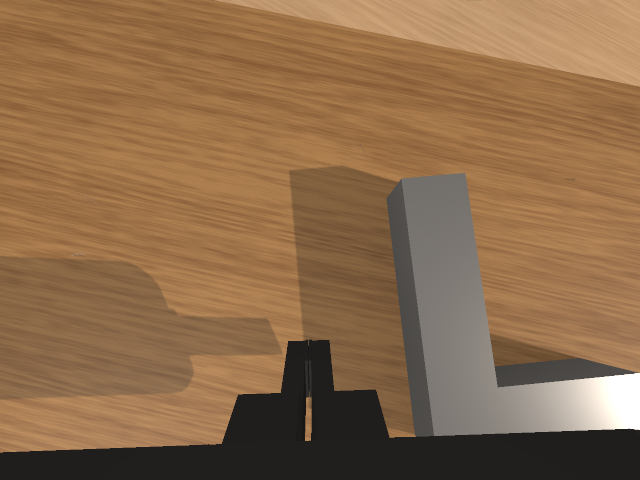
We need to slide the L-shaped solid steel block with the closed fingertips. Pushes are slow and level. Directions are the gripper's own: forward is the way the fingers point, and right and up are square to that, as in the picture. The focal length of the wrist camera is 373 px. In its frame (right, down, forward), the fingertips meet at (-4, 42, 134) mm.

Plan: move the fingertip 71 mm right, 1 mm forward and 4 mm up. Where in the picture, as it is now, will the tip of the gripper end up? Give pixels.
(505, 336)

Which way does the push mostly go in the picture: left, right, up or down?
right

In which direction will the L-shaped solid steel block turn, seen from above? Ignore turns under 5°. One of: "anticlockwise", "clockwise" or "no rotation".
no rotation
